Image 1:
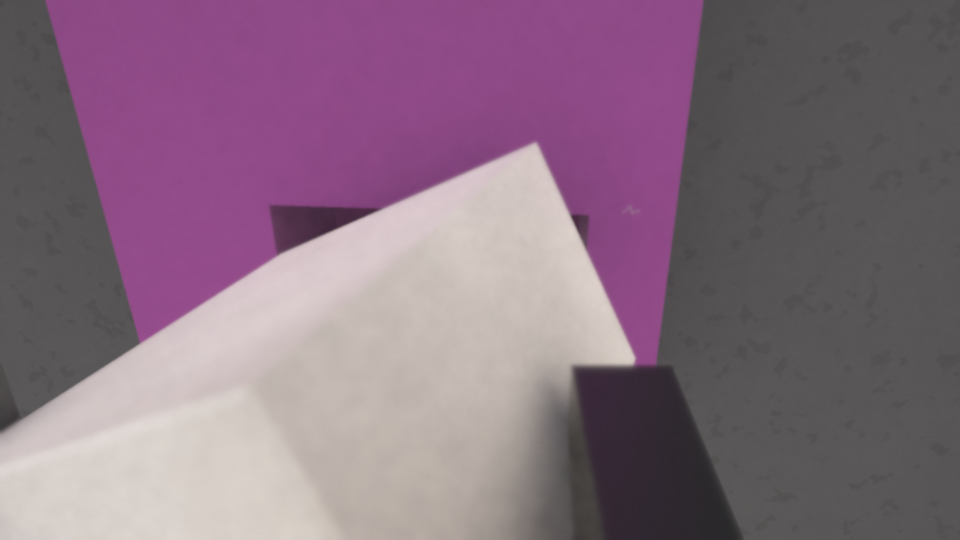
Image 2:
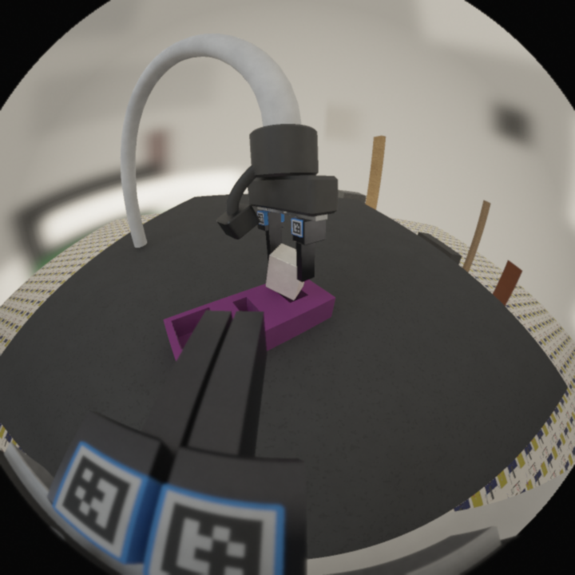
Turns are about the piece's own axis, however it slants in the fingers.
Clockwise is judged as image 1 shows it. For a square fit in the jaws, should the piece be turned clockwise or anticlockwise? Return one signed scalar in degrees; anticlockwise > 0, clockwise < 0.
-27.7
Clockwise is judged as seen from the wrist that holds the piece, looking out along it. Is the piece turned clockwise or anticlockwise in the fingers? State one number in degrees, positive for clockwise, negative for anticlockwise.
-27.7
